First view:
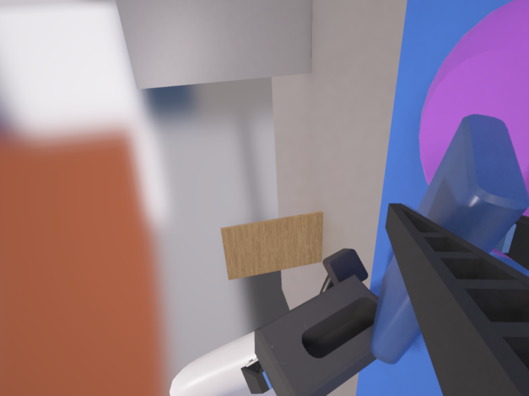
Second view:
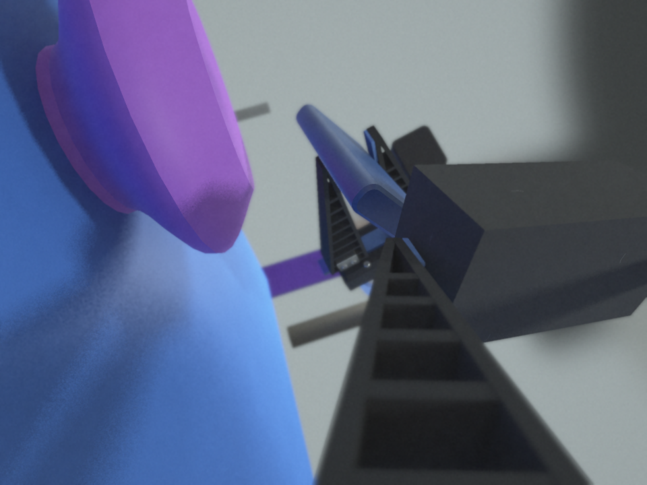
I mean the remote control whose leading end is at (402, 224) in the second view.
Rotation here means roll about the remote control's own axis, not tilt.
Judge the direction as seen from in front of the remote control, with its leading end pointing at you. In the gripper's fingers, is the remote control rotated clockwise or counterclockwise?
counterclockwise
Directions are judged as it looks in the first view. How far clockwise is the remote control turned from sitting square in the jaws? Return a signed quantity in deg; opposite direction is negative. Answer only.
25
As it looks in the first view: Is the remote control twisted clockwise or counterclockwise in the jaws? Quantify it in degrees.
clockwise, 25°
